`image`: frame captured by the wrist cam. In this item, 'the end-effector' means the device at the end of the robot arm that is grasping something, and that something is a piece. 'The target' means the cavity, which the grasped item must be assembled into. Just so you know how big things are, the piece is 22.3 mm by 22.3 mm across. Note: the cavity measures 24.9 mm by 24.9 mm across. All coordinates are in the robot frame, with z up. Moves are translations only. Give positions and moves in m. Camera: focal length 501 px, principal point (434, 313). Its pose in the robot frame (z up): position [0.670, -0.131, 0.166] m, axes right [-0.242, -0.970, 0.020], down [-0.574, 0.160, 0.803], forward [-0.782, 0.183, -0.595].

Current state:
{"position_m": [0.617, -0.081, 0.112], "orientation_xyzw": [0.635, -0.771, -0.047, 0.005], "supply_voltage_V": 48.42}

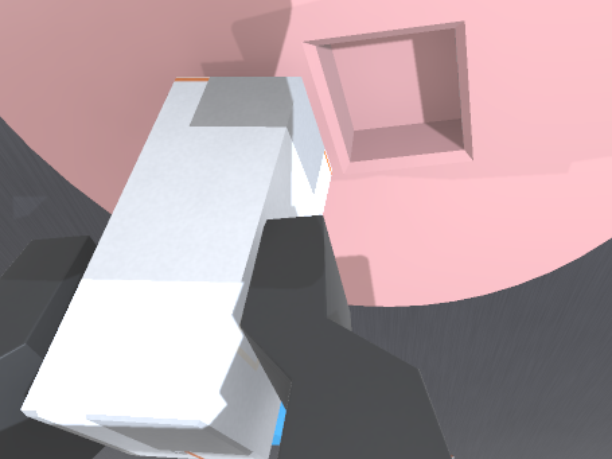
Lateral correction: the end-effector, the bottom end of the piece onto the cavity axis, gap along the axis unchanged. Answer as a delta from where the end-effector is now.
[-0.004, -0.026, 0.000]

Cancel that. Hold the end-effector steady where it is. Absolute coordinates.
[0.617, -0.081, 0.112]
